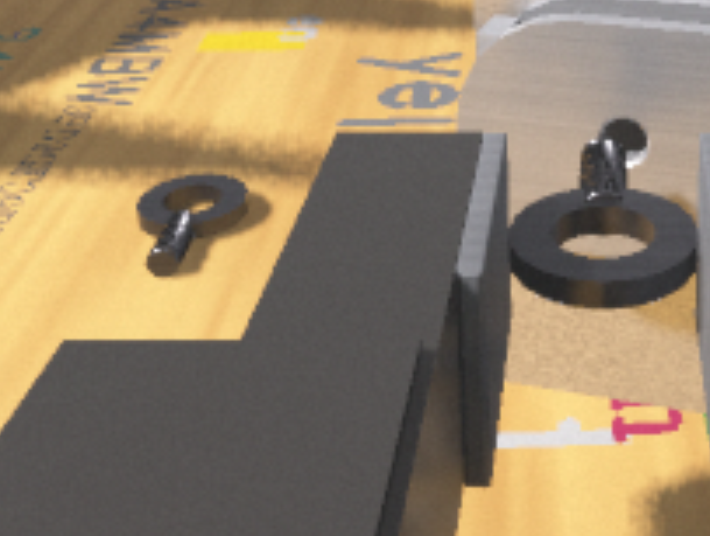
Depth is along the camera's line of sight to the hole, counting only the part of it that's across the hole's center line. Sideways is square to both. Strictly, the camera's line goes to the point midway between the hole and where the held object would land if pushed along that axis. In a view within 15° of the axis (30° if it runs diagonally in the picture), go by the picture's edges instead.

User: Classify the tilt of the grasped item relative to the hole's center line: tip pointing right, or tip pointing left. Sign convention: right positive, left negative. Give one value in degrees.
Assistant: -13

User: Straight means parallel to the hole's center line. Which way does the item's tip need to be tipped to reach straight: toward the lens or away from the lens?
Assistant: Toward the lens, by 7°.

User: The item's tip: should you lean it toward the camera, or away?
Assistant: toward

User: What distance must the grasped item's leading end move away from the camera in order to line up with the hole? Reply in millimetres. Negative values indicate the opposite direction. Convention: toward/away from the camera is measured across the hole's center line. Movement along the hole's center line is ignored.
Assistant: 0.5
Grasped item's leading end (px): [603, 157]
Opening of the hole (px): [623, 141]
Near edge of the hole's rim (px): [634, 123]
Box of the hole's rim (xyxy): [601, 119, 646, 163]
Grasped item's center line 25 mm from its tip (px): [603, 283]
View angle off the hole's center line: 28°
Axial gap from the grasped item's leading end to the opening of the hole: 6.2 mm
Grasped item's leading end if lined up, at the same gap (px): [609, 165]
